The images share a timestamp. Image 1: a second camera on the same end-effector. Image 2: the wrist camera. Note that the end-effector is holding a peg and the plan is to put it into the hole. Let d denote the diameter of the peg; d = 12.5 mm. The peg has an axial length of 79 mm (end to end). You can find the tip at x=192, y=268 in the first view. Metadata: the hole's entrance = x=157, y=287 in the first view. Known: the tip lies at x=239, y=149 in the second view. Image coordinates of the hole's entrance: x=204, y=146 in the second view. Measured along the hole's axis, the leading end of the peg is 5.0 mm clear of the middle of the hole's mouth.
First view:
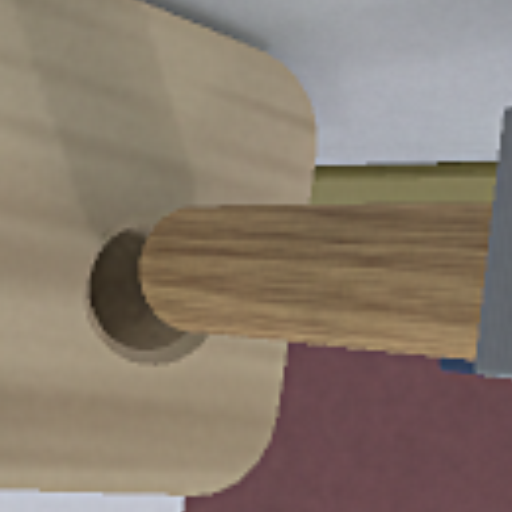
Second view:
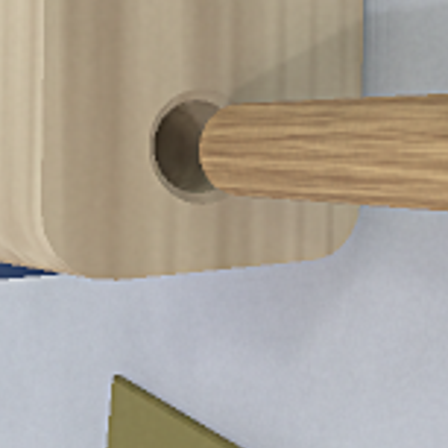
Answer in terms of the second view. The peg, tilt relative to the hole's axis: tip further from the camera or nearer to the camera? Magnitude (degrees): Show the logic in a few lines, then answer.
If it were straight, the peg would be seen about 34° from end-on
It's seen about 32° from end-on
Its rear end leans 34 - 32 = 2° nearer to the camera, so its tip points further from the camera
Answer: further, 2°

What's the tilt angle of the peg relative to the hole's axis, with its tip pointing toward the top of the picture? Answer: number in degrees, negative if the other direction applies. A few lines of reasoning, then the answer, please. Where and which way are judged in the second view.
Tip at x=239, y=149
30 mm back along its center line: x=389, y=151
If it were straight, that would be at x=395, y=148
The difference has a component of 3.0 px toward the bottom of the picture
At about 8.87 px/mm, that's 3.0 / 8.87 = 0.3 mm
Its rear end leans asin(0.3 / 30) = 1° that way, so its tip points toward the top of the picture
Answer: 1

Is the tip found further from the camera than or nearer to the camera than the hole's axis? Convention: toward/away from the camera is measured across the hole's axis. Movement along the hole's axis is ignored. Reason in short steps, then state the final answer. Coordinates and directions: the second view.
The second view: tip at x=239, y=149, hole at x=204, y=146
The first view: tip at x=192, y=268, hole at x=157, y=287
Let g be the gap along the axis, d the offset away from the second view's camera, and s the offset downward in the second view
s ≈ 0.4 mm
In the second view it looks 4.3 mm out along the axis: 0.53 g + 0.85 d = 4.3
In the first view it looks -1.9 mm across the axis (down is positive): -0.99 d + 0.13 s = -1.9
Solving: g = 5.0 mm, d = 2.0 mm
Answer: further

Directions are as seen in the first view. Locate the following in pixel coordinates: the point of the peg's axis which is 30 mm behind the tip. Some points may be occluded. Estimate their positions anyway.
x=404, y=278

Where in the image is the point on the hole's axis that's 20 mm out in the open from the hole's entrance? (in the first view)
x=281, y=289

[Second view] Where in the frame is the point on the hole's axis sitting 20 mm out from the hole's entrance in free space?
x=297, y=145

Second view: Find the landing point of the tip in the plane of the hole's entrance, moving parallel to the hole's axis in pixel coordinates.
x=217, y=149

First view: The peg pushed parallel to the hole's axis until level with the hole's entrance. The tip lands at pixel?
x=163, y=269

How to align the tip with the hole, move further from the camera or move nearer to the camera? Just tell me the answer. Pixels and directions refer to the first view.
nearer
